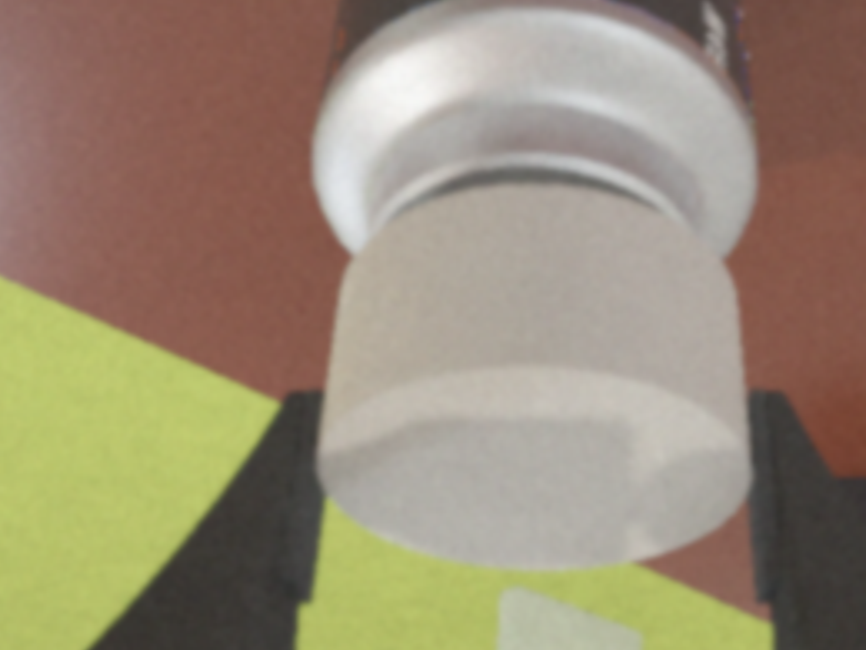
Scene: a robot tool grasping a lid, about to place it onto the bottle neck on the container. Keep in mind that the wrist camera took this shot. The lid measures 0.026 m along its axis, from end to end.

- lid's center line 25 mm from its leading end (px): (536, 482)
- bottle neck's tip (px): (534, 283)
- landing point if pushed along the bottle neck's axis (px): (542, 274)
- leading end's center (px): (540, 322)
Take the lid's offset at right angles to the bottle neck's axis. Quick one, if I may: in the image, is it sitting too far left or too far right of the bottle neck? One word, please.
right
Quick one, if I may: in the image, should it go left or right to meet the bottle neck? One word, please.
left
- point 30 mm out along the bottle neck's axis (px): (528, 466)
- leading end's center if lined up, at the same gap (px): (532, 331)
